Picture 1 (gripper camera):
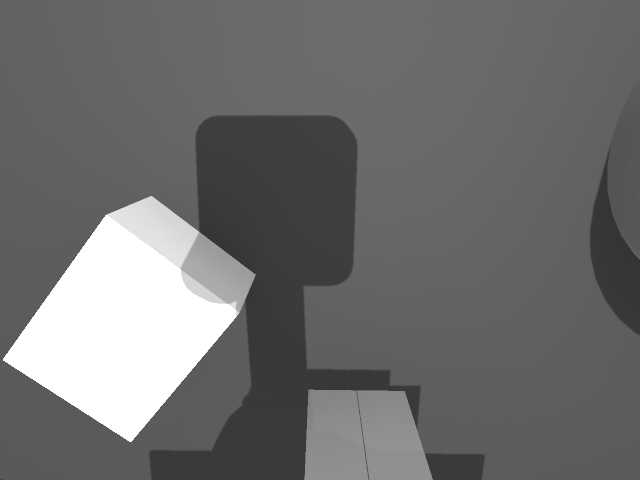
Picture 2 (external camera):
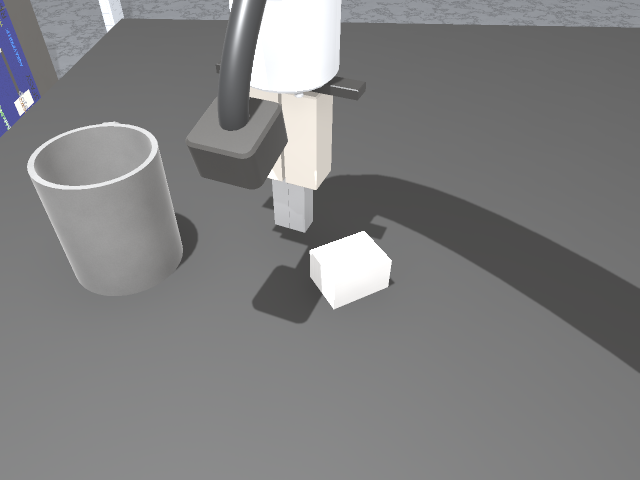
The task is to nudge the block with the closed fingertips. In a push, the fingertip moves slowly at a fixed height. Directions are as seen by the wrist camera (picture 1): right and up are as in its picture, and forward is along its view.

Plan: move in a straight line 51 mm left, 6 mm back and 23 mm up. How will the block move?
It slides along with almost no turn.

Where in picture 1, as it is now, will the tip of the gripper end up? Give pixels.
(146, 323)
